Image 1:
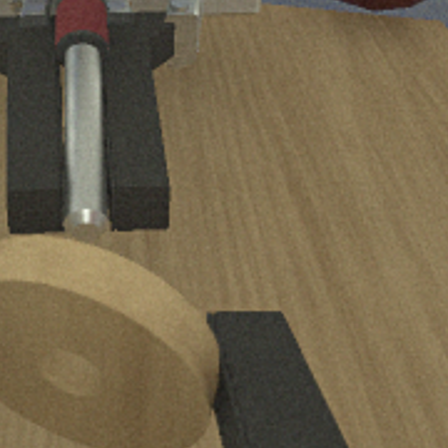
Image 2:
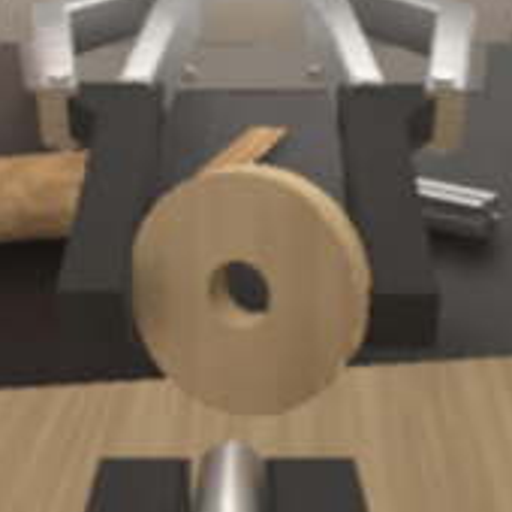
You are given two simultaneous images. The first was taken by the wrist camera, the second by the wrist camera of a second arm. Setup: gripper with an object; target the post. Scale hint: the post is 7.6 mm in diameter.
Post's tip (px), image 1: (86, 231)
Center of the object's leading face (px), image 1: (88, 326)
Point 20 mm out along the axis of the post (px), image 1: (89, 343)
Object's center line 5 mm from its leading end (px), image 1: (75, 360)
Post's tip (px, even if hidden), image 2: (231, 467)
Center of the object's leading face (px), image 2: (238, 294)
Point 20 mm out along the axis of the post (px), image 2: (235, 398)
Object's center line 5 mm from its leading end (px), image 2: (250, 285)
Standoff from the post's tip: 25 mm
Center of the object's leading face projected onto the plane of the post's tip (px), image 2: (233, 358)
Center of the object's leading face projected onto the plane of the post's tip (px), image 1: (84, 178)
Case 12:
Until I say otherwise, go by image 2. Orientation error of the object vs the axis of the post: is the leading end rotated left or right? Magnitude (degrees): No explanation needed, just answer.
Left, 20°
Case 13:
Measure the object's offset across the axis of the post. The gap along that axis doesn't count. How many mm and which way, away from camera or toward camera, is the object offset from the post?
13 mm toward the camera.
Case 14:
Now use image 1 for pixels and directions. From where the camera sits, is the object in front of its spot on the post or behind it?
in front
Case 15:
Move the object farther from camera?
Yes
